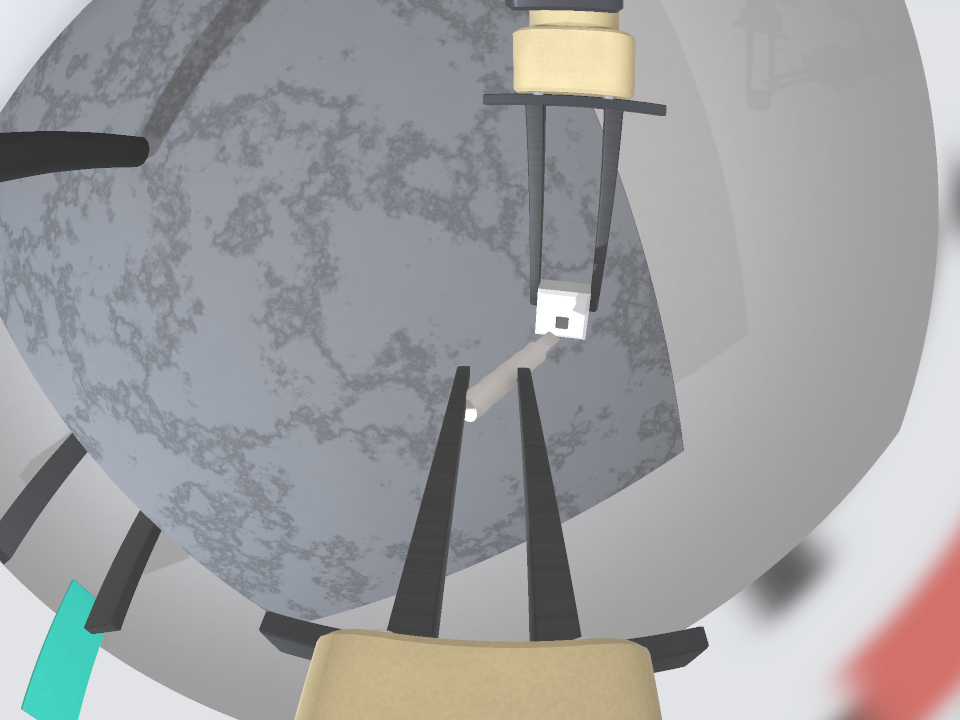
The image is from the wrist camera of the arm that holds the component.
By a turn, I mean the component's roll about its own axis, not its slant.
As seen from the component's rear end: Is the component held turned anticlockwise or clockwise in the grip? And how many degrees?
Clockwise, 25°
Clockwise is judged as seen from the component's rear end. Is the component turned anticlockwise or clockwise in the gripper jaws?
Clockwise
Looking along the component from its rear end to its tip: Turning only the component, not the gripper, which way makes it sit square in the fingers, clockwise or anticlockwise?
Anticlockwise
